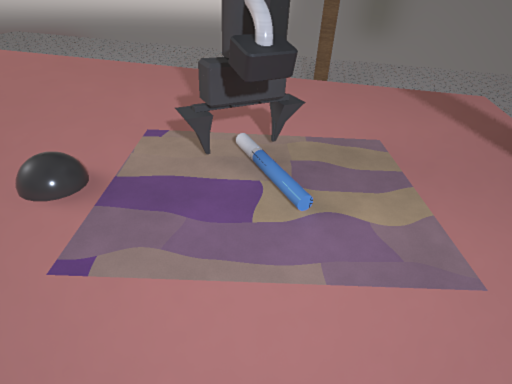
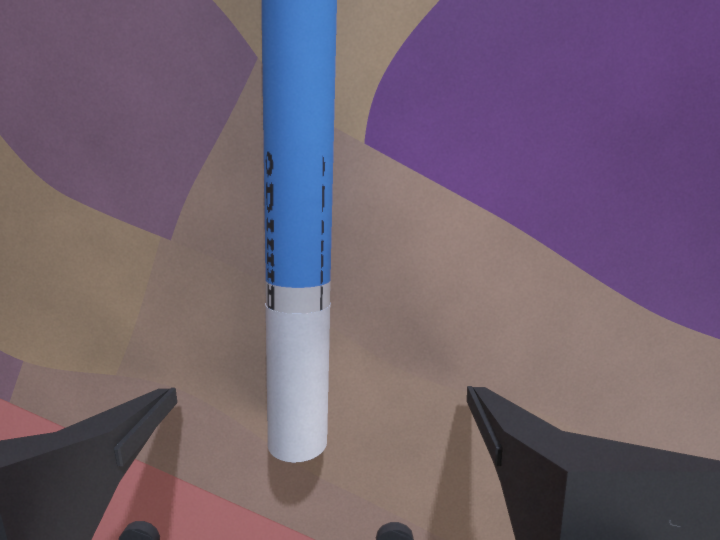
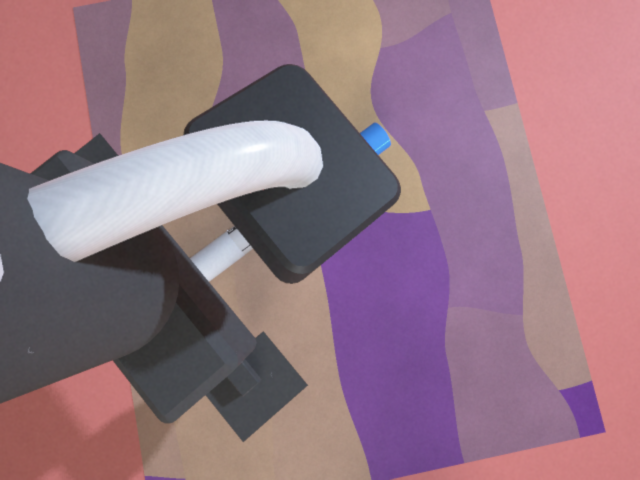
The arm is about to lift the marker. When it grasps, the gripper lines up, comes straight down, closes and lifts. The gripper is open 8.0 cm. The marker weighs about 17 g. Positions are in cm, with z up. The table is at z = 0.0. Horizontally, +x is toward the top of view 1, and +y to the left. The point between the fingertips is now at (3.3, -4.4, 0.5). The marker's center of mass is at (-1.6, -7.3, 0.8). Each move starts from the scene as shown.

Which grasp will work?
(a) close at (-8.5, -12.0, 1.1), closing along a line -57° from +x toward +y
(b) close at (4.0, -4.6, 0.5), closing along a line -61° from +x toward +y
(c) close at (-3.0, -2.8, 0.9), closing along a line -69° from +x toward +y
(b)

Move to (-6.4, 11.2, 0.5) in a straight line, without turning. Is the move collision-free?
No.

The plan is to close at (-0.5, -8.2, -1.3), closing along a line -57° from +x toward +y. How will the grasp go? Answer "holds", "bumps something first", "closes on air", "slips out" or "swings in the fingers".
bumps something first

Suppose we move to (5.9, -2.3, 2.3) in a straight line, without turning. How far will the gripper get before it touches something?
All the way

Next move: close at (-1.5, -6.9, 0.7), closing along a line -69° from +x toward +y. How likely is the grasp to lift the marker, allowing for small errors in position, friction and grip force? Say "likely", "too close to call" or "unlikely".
likely

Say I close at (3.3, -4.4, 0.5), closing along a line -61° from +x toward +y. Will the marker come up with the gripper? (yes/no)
yes

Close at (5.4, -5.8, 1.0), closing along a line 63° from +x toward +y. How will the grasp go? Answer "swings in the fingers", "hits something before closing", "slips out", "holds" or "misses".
misses

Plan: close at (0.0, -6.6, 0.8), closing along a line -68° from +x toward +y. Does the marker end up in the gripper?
Yes

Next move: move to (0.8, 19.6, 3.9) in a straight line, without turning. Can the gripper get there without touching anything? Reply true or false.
false

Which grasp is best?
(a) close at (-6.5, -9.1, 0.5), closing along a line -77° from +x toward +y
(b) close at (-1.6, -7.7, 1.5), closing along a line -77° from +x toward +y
(a)
